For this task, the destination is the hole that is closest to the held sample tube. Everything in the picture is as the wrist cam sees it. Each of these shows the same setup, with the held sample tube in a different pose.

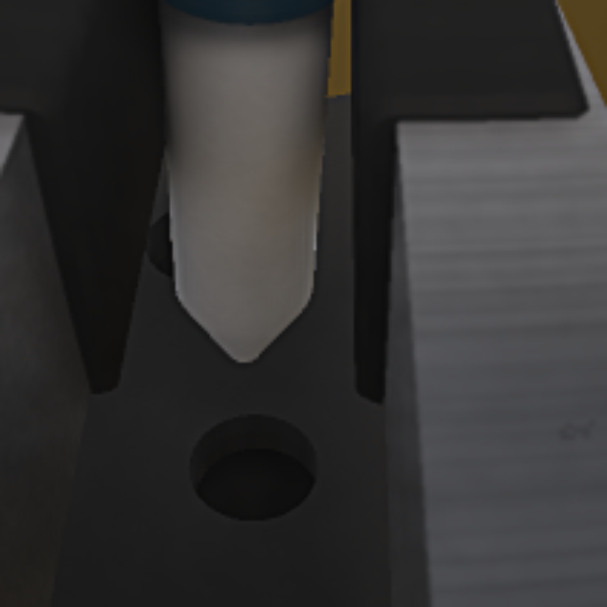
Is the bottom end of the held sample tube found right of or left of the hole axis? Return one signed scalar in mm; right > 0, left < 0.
0
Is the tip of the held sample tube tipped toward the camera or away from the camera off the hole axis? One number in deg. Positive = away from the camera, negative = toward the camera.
1
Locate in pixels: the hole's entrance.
(253, 466)
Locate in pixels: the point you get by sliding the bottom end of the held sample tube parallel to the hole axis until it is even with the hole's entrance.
(259, 480)
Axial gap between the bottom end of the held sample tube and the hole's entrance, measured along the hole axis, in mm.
20 mm

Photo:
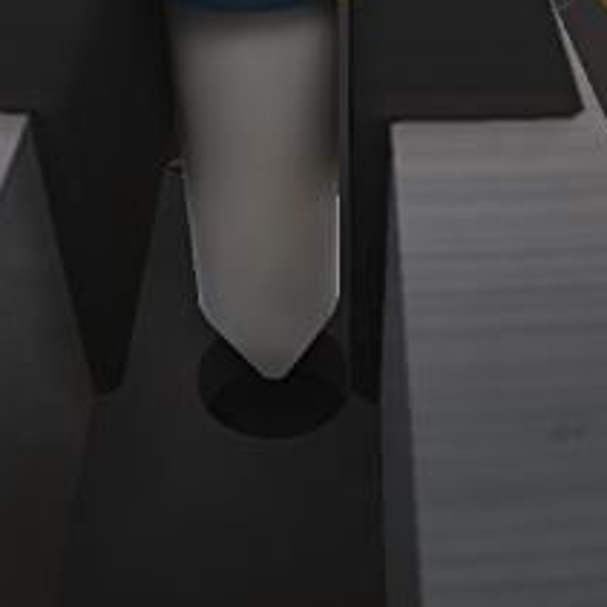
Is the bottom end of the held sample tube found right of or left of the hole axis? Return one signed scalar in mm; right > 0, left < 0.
0
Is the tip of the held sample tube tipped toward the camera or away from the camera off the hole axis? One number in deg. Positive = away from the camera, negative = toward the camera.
0
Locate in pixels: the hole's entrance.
(274, 376)
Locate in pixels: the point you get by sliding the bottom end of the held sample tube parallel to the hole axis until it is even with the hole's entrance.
(274, 376)
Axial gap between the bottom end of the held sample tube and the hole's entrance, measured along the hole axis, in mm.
1 mm

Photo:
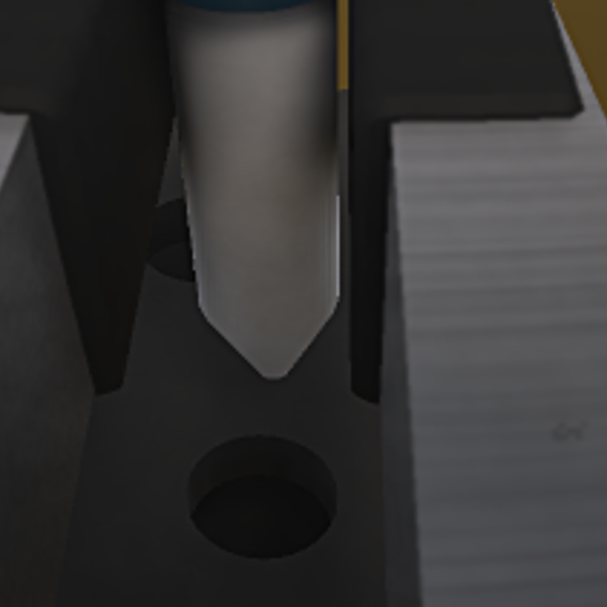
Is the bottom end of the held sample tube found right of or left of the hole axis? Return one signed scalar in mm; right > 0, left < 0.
1
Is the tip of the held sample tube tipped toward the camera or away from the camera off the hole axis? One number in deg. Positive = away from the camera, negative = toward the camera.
0
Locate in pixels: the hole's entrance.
(262, 494)
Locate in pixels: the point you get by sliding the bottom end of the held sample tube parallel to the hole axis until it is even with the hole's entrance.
(270, 437)
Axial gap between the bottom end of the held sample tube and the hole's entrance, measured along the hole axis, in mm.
9 mm

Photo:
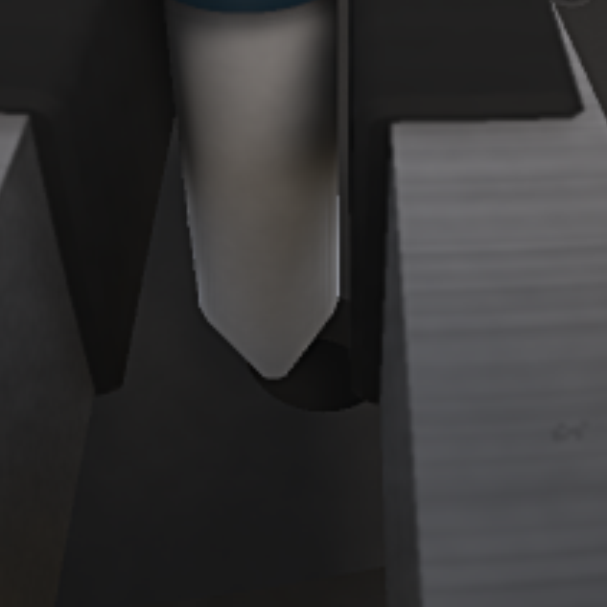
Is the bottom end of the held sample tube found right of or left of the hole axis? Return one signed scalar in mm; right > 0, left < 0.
-3
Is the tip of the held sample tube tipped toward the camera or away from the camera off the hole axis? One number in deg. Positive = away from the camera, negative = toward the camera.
-3
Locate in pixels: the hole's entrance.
(319, 350)
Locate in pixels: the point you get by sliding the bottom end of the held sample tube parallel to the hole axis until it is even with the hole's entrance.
(270, 389)
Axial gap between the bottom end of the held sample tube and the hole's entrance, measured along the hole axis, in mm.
3 mm

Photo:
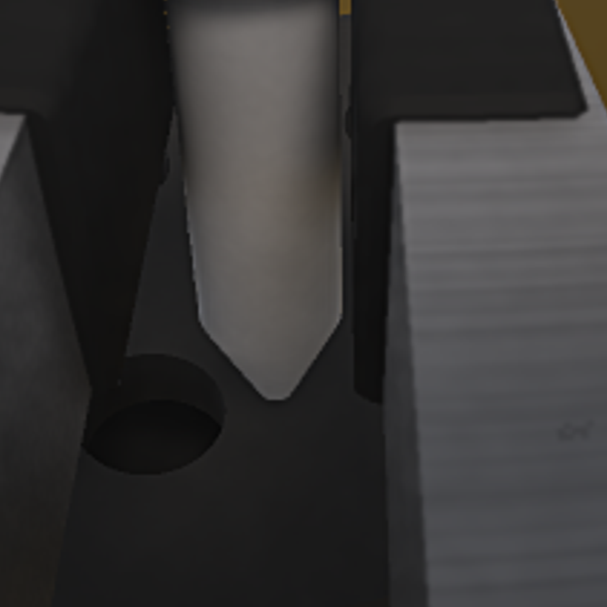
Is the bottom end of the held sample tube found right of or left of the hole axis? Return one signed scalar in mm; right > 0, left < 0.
9
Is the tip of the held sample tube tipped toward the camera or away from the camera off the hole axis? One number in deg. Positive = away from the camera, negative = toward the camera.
-4
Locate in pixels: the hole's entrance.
(148, 412)
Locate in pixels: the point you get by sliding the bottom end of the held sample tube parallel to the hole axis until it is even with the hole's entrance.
(278, 418)
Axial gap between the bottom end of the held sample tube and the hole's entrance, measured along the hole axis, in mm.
4 mm

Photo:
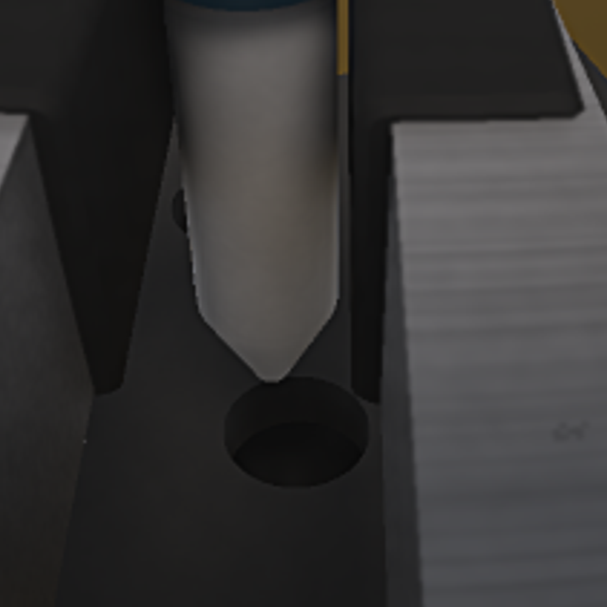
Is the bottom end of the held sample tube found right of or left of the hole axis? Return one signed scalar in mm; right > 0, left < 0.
-2
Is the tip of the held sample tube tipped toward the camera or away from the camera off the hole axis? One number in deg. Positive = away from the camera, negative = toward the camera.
3
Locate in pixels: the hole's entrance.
(296, 429)
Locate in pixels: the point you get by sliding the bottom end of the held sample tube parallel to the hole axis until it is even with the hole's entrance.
(276, 437)
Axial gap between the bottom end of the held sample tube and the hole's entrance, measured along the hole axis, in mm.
8 mm
